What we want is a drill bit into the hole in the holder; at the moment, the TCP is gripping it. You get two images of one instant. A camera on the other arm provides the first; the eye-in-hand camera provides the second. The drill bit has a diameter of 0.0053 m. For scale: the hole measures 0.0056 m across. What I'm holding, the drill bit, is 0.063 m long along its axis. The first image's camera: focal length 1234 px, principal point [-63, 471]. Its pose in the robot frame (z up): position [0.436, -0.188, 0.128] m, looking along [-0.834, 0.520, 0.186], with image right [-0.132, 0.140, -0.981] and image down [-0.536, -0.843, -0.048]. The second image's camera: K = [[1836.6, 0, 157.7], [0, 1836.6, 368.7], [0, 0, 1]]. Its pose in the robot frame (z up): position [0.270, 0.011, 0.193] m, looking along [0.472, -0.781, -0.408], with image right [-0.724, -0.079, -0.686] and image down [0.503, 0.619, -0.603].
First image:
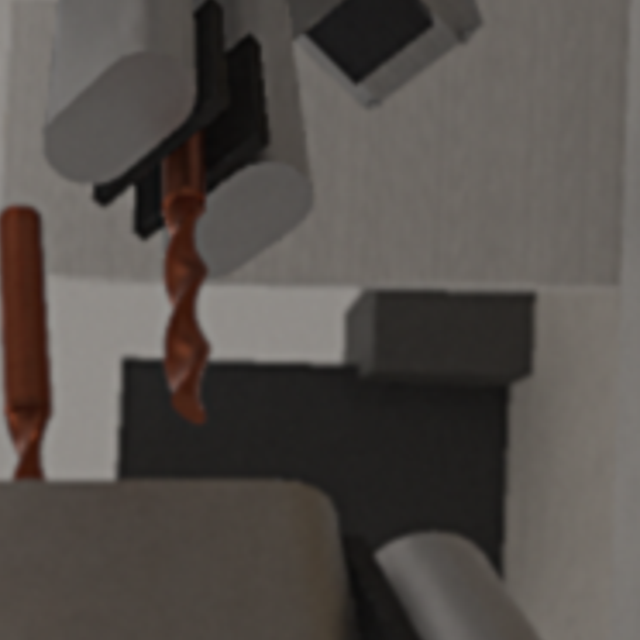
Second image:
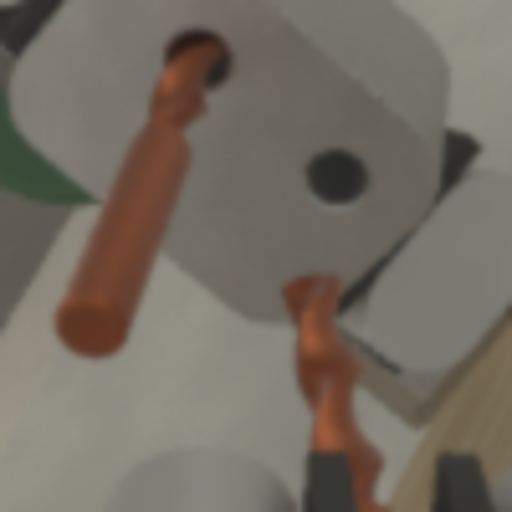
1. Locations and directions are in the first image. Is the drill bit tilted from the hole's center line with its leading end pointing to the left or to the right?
Left
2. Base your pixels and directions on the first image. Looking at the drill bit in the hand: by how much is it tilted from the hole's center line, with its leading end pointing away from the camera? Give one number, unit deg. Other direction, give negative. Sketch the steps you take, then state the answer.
Leading end at [188, 407]
30 mm back along its center line: [185, 231]
If it were straight, that would be at [160, 200]
The difference has a component of 31.3 px further from the camera
At about 5.87 px/mm, that's 31.3 / 5.87 = 5.3 mm
Its rear end leans asin(5.3 / 30) = 10° that way, so its leading end points nearer to the camera
Final answer: -10
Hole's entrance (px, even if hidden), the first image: [212, 576]
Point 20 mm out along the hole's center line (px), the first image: [189, 407]
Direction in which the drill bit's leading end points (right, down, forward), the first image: [-0.12, 0.74, -0.66]
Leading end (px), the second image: [313, 286]
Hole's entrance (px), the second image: [336, 180]
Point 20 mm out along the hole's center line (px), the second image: [313, 287]
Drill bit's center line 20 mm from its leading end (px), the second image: [338, 413]
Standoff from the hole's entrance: 20.0 mm
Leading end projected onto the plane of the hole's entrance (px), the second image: [336, 179]
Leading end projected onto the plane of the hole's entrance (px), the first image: [211, 577]
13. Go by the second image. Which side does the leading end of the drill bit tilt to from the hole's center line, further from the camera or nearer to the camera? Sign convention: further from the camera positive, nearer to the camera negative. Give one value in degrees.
4
